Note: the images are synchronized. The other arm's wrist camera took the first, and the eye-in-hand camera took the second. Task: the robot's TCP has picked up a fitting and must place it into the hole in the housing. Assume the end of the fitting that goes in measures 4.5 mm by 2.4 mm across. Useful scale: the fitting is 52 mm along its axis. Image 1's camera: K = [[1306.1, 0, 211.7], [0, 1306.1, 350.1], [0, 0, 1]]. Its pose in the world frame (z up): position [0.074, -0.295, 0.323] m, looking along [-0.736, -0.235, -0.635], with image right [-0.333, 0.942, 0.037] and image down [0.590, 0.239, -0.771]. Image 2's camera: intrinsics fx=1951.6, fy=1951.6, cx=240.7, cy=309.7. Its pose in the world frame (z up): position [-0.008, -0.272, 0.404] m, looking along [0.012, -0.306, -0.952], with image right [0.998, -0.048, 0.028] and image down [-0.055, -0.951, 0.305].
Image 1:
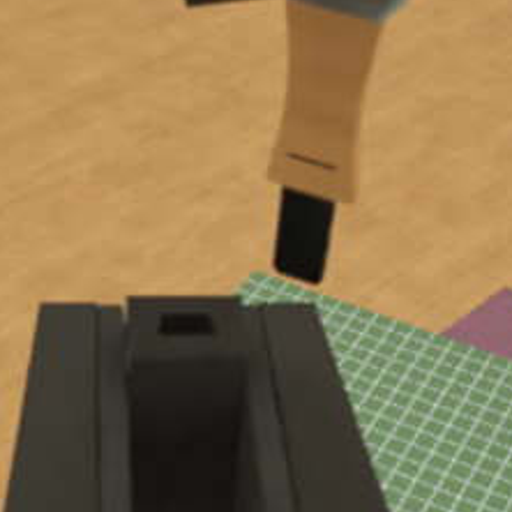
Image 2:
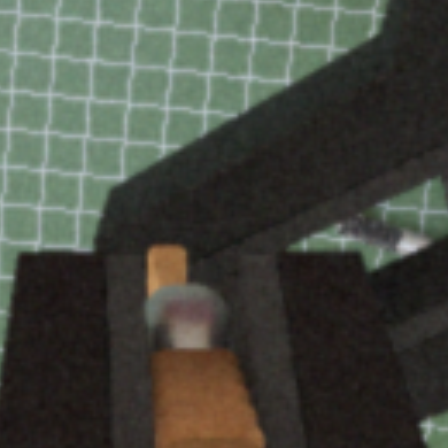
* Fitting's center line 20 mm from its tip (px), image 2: (175, 336)
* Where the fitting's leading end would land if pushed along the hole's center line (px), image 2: (159, 261)
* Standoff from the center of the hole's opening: 2 mm
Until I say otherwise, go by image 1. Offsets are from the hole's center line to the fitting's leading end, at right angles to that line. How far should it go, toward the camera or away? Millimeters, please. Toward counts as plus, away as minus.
+5 mm
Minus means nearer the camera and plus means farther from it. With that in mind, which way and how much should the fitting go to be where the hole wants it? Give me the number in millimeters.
-5 mm
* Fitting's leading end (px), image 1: (300, 273)
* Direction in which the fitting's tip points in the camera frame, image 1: [-0.06, 0.72, 0.69]
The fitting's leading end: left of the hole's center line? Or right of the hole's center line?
Right
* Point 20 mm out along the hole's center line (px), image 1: (200, 116)
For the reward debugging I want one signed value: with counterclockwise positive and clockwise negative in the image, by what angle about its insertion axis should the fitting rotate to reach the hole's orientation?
28°
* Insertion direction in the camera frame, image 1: [-0.06, 0.72, 0.69]
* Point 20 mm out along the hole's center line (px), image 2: (285, 420)
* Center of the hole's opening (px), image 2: (256, 343)
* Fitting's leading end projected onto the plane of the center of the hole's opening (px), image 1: (297, 291)
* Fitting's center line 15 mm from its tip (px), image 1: (321, 122)
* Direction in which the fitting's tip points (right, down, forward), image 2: [-0.09, -0.25, 0.96]
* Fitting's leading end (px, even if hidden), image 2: (160, 267)
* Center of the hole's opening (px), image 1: (186, 323)
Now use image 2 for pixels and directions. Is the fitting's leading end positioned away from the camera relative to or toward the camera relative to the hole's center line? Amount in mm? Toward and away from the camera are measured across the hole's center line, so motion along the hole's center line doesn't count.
9 mm toward
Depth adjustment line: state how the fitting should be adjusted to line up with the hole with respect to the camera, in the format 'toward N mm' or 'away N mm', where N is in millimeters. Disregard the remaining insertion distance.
away 9 mm
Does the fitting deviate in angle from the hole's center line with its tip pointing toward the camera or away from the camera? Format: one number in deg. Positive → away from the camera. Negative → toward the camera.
0
